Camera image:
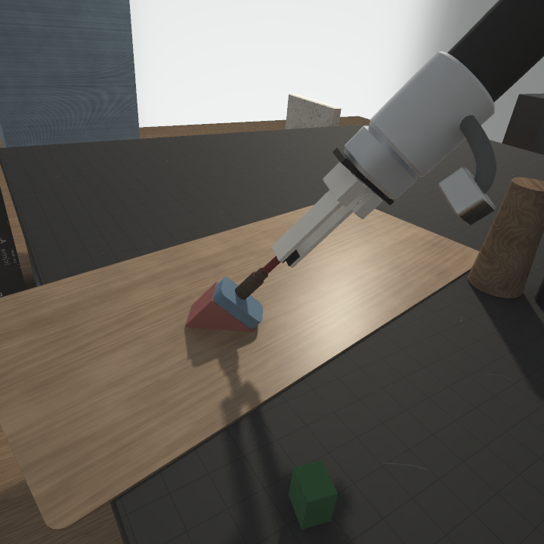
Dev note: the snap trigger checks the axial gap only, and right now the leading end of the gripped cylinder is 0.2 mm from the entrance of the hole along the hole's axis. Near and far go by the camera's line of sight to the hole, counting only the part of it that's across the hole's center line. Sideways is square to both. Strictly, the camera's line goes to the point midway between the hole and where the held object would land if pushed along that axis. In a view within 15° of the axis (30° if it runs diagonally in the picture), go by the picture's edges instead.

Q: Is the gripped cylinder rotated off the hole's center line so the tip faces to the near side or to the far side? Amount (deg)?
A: Hard to tell from this view: somewhere between 15.0 deg to the near side and 17.0 deg to the far side. I'd look again from closer, or from another side.
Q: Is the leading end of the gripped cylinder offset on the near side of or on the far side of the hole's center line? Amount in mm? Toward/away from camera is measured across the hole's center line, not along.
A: Unclear from this view: probably between 4.0 mm to the near side and 8.0 mm to the far side. A closer look or another angle would help.
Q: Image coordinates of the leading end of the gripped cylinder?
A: (264, 271)
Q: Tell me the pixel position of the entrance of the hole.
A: (264, 271)
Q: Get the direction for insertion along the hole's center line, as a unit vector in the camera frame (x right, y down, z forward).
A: [-0.68, 0.62, 0.38]
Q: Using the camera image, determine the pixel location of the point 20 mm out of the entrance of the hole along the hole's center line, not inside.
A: (277, 260)
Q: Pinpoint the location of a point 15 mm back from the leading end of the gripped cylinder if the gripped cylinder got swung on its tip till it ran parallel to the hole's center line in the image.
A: (274, 262)
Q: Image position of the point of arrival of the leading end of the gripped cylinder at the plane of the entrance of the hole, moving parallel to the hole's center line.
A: (264, 271)
